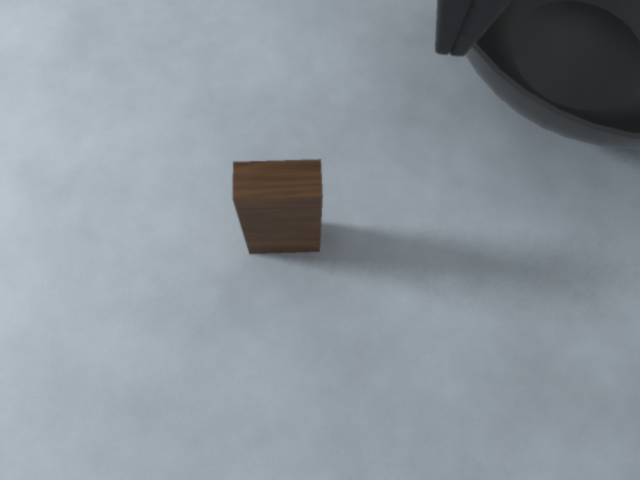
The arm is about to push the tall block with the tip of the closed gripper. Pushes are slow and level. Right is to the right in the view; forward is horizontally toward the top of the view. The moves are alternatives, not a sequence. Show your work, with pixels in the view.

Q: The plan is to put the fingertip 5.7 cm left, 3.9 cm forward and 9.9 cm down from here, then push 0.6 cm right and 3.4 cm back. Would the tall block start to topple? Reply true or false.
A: Center of mass: [281, 211]
Path: [267, 121] to [278, 188]
The push is 5.8 cm up, and the edge of the base is 0.9 cm past the center of mass.
Tipping takes table friction over about 0.2, and most tables have more.
Answer: true

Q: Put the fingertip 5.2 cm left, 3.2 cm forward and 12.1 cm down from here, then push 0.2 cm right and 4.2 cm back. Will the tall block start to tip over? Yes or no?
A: Center of mass: [281, 211]
Path: [280, 157] to [282, 237]
The push is 3.6 cm up, and the edge of the base is 0.9 cm past the center of mass.
Tipping takes table friction over about 0.2, and most tables have more.
Answer: Yes

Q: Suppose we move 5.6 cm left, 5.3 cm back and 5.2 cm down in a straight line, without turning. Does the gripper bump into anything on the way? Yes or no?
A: Path of the gripper's tip: [449, 46] to [252, 286]
Height above the table: 15.7 cm to 10.5 cm
Nothing is in the way.
Answer: No
